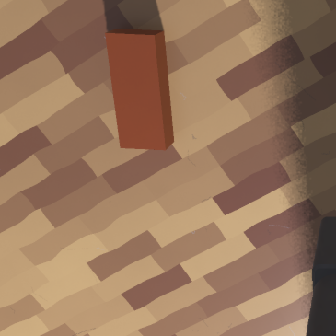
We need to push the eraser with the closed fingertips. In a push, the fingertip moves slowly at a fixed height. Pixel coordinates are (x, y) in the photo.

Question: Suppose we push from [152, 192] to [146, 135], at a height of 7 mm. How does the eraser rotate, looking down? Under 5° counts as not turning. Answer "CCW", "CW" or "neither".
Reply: neither
